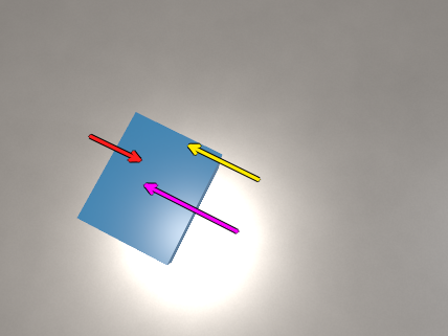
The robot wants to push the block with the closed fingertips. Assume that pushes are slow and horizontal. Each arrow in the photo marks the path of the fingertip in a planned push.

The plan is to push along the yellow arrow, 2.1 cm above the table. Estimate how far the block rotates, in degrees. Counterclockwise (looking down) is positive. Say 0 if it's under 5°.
27
